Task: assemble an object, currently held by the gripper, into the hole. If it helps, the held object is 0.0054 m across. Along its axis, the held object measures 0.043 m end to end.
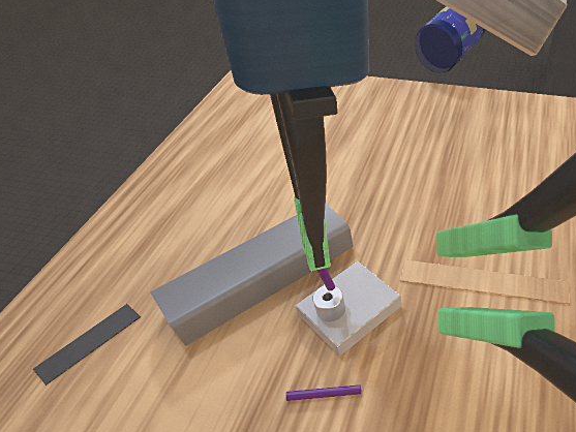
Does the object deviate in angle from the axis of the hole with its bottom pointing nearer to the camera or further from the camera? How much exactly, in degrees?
3.1° further
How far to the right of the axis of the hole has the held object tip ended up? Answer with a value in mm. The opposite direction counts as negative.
3.4
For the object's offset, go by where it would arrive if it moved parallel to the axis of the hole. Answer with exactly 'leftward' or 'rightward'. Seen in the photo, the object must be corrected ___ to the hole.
leftward
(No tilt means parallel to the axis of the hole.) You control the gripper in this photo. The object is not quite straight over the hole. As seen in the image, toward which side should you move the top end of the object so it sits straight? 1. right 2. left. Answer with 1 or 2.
1
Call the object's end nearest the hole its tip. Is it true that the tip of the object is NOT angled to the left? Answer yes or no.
yes
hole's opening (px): [327, 296]
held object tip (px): [330, 287]
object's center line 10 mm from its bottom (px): [326, 278]
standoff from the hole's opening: 9.2 mm
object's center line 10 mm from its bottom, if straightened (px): [328, 276]
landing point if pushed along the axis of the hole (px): [333, 296]
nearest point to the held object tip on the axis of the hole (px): [325, 287]
